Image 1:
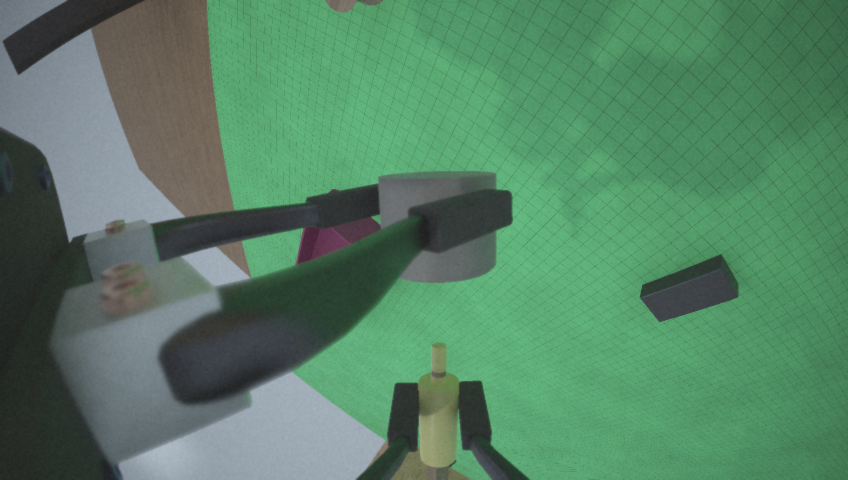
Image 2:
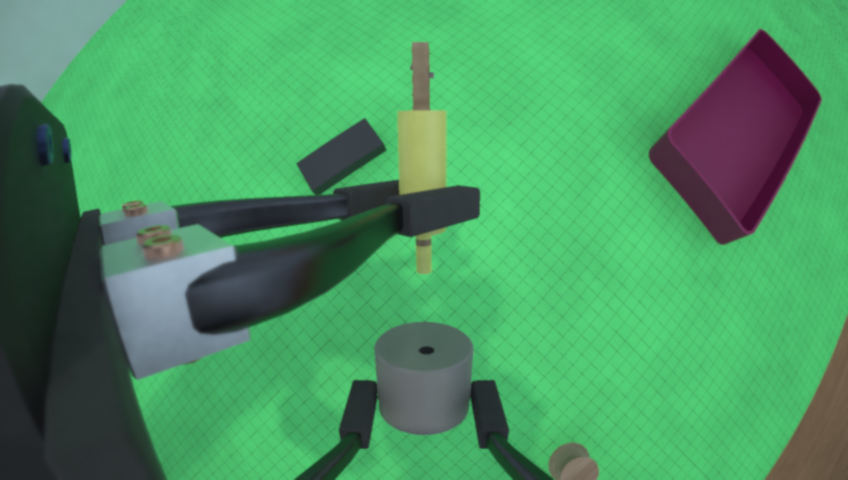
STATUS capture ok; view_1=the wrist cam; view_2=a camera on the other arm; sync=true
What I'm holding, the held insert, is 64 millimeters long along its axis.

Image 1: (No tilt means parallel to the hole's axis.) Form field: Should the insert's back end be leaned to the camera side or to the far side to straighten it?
The back end should be leaned 2° to the far side.
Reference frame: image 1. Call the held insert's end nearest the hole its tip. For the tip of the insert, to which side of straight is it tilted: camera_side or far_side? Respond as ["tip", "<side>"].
["tip", "far_side"]
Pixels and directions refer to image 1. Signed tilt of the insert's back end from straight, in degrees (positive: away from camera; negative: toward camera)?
-2°
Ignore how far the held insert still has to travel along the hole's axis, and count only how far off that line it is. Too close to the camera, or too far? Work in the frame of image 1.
Too far.
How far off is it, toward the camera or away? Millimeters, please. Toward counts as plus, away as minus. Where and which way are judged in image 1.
-1.6 mm
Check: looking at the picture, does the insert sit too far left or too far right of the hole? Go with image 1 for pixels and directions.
Too far right
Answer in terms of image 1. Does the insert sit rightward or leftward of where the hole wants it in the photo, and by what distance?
Rightward, 2.5 mm
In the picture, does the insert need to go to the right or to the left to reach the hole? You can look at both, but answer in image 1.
It needs to go to the left.
